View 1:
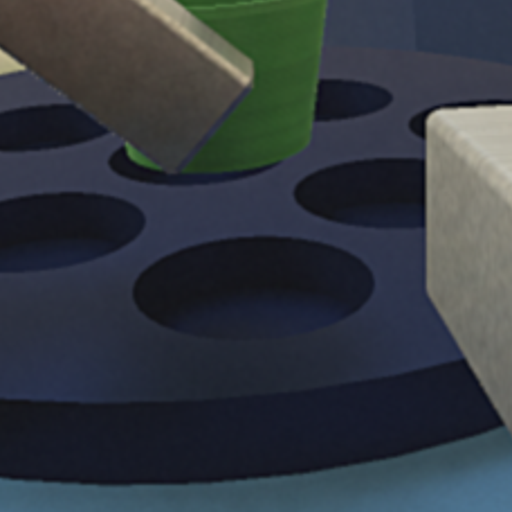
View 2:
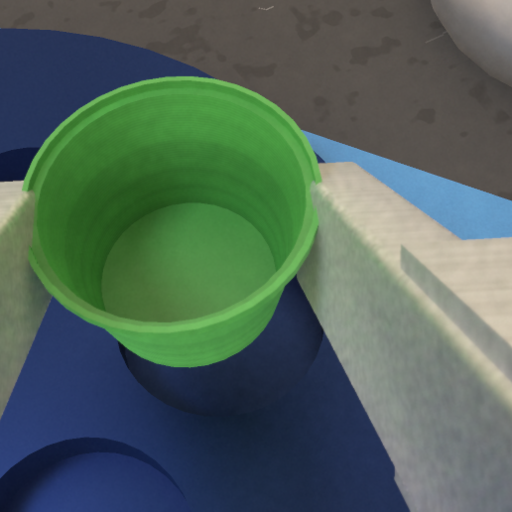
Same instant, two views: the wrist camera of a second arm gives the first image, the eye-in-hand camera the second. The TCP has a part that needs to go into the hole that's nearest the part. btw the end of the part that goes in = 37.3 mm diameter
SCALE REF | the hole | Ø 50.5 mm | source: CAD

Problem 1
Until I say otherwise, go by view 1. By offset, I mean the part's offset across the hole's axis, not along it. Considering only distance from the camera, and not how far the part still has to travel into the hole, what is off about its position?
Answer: It is too far from the camera
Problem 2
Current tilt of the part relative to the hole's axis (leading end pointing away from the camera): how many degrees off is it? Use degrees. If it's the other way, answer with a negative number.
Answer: 0
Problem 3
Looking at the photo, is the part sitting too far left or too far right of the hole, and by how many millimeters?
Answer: Too far left, 5.4 mm
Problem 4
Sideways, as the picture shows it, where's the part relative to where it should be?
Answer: Too far left
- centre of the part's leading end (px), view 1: (218, 142)
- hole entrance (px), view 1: (252, 282)
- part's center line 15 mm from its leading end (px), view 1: (213, 70)
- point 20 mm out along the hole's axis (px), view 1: (248, 192)
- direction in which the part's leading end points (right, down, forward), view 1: [0.08, 0.94, 0.34]
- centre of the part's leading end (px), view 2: (188, 278)
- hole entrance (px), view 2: (218, 312)
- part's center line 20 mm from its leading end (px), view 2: (176, 228)
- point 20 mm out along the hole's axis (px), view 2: (211, 273)
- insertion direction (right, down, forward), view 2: [0.12, 0.54, 0.83]
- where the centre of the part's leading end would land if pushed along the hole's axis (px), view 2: (201, 336)
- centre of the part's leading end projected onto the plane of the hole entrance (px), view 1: (226, 274)
